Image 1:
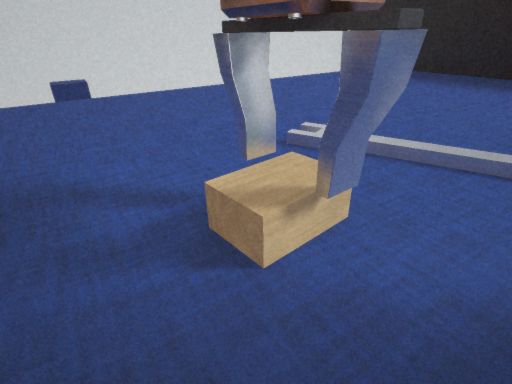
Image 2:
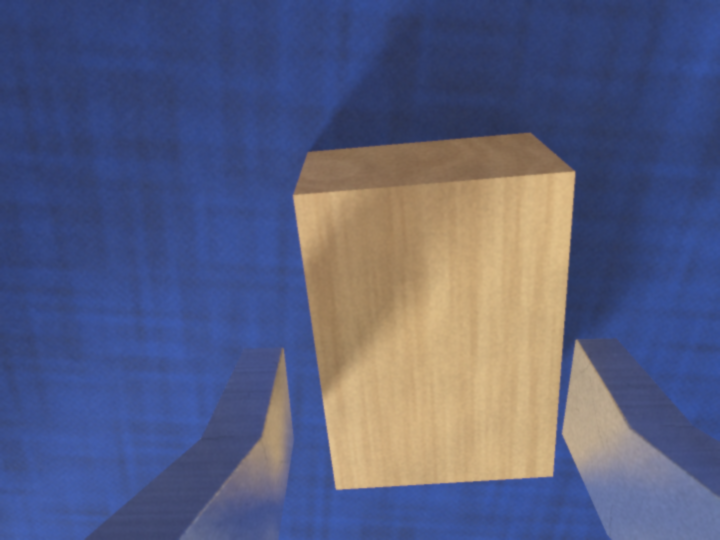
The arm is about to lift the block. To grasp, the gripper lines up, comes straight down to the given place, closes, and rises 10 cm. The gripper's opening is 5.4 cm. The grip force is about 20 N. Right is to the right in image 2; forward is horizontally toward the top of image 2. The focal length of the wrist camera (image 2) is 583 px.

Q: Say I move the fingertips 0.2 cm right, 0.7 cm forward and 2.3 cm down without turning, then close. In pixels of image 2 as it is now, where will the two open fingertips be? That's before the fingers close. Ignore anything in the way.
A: (308, 307) and (549, 300)

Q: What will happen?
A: It's held firmly, and lifts cleanly.

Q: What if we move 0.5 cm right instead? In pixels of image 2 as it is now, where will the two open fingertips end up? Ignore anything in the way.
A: (314, 396) and (594, 389)

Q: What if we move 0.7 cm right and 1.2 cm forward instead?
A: (321, 344) and (615, 335)

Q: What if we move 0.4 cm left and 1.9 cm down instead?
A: (281, 342) and (523, 335)
